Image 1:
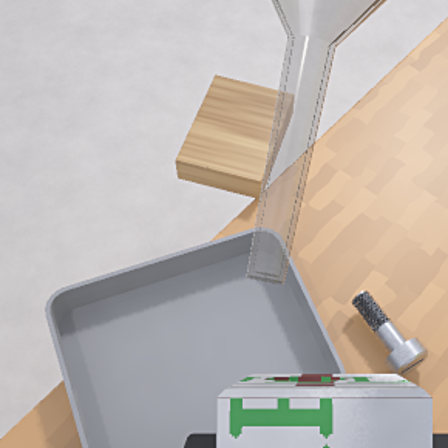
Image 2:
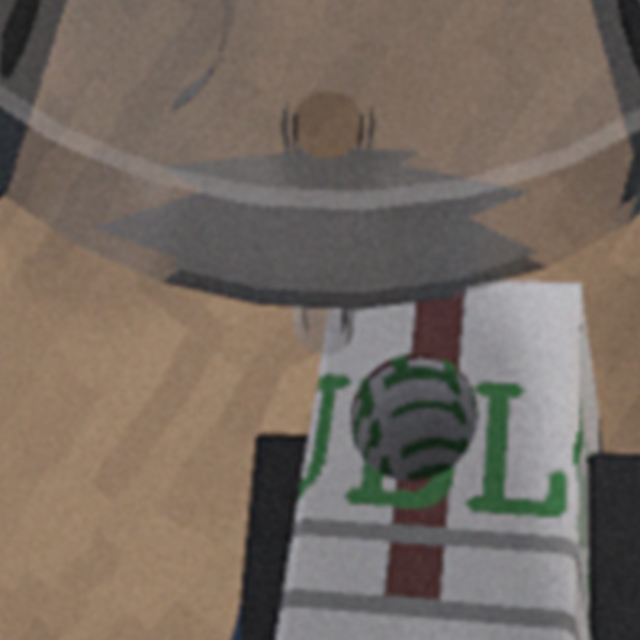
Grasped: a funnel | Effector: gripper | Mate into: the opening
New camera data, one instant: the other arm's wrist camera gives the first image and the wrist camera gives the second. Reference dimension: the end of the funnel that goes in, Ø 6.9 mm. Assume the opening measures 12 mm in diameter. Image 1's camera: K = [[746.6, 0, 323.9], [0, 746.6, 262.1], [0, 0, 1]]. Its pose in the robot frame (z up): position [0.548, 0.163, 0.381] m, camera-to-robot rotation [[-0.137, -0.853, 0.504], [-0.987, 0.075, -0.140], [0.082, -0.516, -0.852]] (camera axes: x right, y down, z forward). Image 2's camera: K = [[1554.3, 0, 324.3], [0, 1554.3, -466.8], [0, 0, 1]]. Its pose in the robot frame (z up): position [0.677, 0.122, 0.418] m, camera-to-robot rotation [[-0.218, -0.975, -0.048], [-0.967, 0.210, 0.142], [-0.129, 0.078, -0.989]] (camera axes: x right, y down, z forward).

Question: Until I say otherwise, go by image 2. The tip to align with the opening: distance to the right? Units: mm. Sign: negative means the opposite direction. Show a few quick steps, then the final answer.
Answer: Tip at (324, 322), opening at (413, 415)
Gap along the axis ≈ 14.2 mm
Pushed straight in, it lands at (350, 416)
Its miss has a component of 61.9 px to the left
Scale that way ≈ 10.84 px/mm
Offset = 61.9 / 10.84 = 5.7 mm
=> 5.7
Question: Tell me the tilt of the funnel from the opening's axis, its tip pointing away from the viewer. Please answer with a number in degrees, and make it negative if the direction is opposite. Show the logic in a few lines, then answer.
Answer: Tip at (324, 322)
30 mm back along its center line: (327, 153)
If it were straight, that would be at (262, 90)
The difference has a component of 69.7 px toward the viewer
At about 10.29 px/mm, that's 69.7 / 10.29 = 6.8 mm
Its tail end leans asin(6.8 / 30) = 13° that way, so its tip points away from the viewer
=> 13
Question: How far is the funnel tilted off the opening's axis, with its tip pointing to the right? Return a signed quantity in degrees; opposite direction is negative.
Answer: -7
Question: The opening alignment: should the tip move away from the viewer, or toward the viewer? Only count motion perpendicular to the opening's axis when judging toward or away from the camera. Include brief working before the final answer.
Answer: Image 2: tip at (324, 322), opening at (413, 415)
Image 1: tip at (265, 279), opening at (306, 378)
Let g be the gap along the axis, d the offset away from image 2's camera, and s the offset to the right in image 2
s ≈ -5.7 mm
In image 2 it looks 8.8 mm out along the axis: 0.52 g + 0.85 d + 0.03 s = 8.8
In image 1 it looks 14.2 mm out along the axis: 1.0 g + 0.06 d + 0.02 s = 14.2
Solving: g = 14.2 mm, d = 1.9 mm
=> toward
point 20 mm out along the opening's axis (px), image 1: (306, 240)
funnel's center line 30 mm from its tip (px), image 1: (305, 73)
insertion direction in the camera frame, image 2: [0.17, 0.86, 0.48]
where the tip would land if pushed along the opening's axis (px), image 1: (264, 378)
